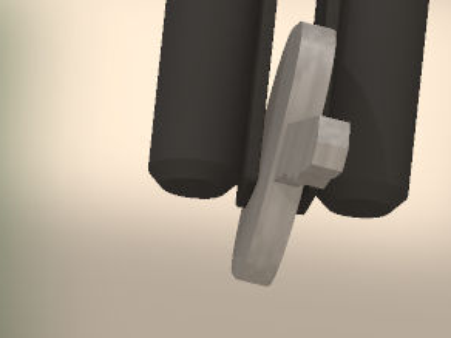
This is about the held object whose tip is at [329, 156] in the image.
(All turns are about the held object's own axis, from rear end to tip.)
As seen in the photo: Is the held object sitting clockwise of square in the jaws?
Yes

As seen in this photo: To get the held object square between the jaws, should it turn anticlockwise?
Yes

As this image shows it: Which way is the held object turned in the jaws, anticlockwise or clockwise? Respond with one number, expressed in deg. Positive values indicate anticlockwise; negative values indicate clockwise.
-7

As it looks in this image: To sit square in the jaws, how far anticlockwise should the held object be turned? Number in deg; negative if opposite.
7
